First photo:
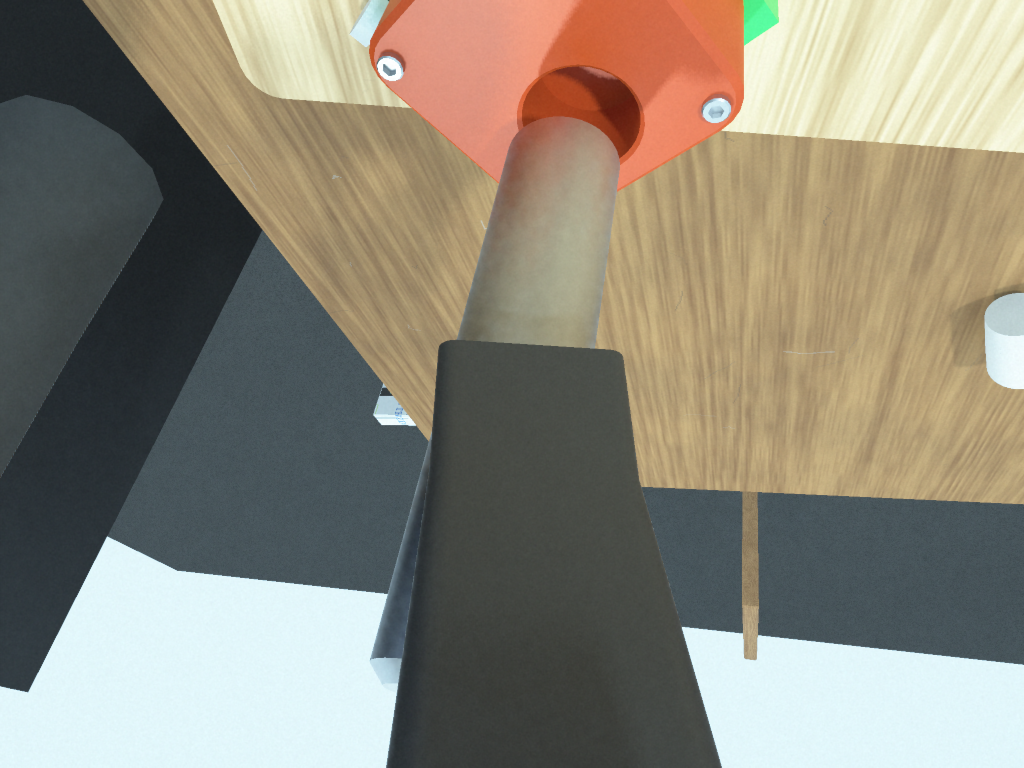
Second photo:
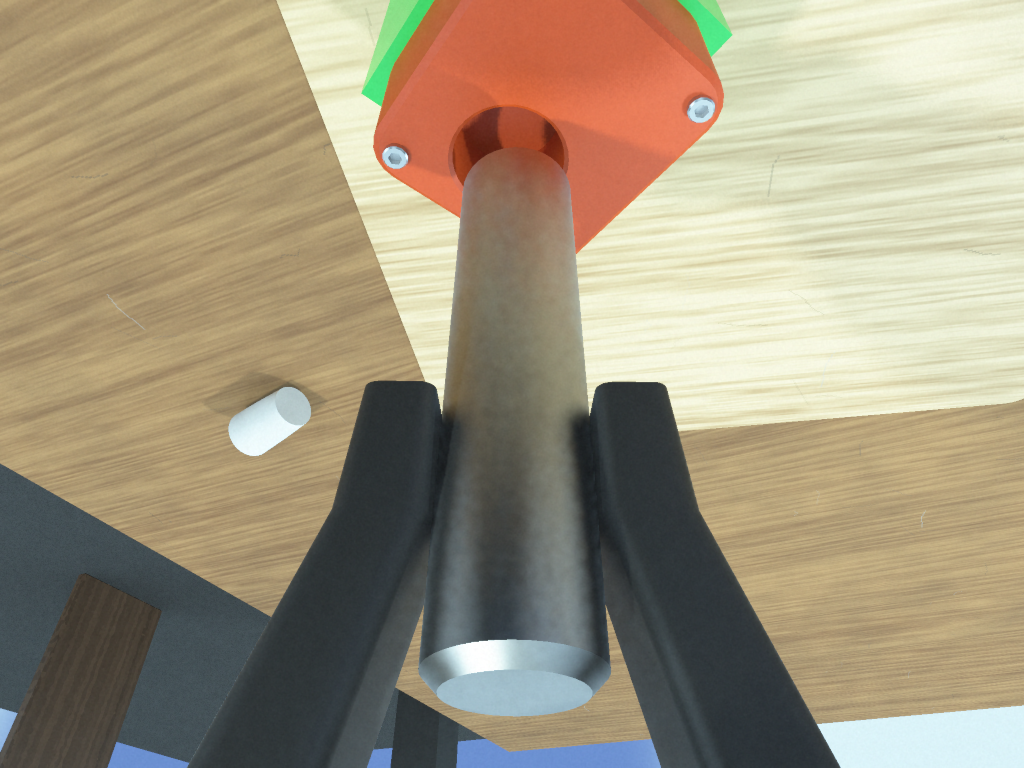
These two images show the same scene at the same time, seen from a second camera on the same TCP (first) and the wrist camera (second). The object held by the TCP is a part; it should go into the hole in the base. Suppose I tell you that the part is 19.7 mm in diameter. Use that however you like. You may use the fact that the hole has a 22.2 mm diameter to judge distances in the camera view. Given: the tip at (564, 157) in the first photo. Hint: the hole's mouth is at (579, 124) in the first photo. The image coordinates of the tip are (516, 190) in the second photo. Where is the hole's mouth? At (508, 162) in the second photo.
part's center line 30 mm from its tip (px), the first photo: (537, 289)
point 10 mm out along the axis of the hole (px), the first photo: (572, 160)
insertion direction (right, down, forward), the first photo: [0.18, -0.84, 0.52]
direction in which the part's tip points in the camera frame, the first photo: [0.18, -0.84, 0.52]
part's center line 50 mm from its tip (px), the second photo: (515, 401)
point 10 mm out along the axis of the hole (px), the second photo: (507, 191)
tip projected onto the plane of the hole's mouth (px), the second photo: (516, 155)
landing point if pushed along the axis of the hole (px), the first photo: (573, 115)
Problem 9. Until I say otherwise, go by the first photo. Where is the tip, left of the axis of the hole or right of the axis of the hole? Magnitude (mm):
left, 1.5 mm
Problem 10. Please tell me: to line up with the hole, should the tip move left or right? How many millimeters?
right, 1.5 mm
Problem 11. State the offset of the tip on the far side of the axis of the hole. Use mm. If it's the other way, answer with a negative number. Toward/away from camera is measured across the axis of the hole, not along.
-1.7
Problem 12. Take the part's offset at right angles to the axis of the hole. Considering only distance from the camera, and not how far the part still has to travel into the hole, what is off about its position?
It is too close to the camera
